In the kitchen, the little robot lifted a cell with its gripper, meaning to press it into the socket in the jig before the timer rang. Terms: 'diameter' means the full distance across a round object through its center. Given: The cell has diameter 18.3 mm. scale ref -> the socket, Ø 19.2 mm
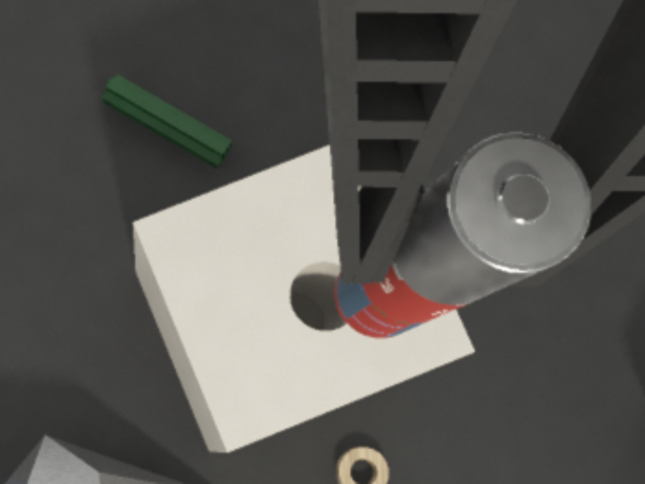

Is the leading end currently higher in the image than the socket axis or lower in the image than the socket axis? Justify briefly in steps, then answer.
Leading end at (378, 294), socket at (324, 296)
Gap along the axis ≈ 56.3 mm
Pushed straight in, it lands at (321, 332)
Its miss has a component of 36.1 px down in the image
Scale that way ≈ 3.64 px/mm
Offset = 36.1 / 3.64 = 9.9 mm
=> Lower
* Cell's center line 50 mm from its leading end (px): (474, 231)
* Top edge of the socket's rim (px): (323, 261)
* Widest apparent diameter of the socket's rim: 71 px
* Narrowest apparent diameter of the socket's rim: 68 px
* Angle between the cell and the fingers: 23°
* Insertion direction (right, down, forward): [0.00, 0.12, 0.99]
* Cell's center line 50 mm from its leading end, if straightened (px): (474, 231)
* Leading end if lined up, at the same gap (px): (382, 246)
